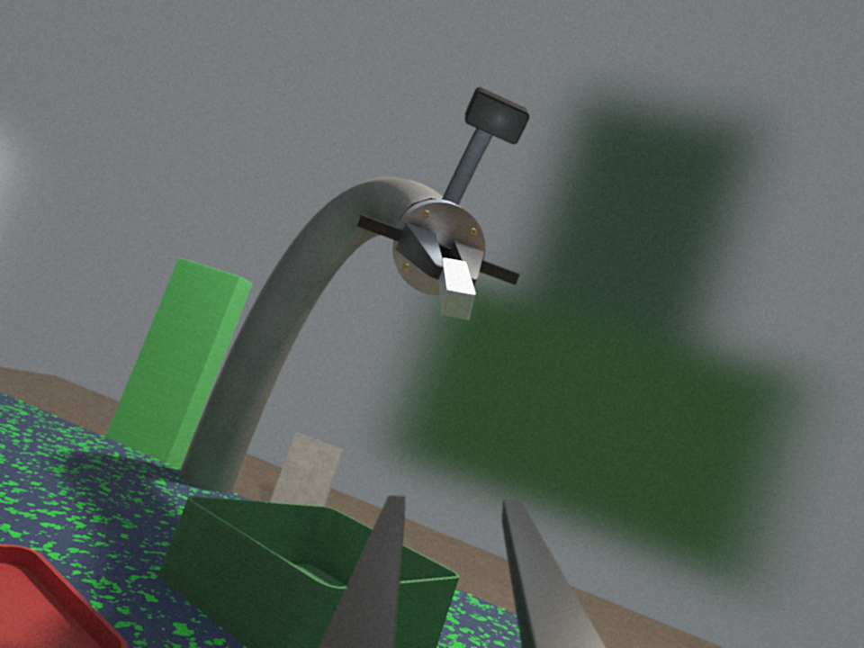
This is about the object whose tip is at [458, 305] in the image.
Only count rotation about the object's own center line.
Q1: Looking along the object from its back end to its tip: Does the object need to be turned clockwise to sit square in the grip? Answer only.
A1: No

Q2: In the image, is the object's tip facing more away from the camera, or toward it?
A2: Toward
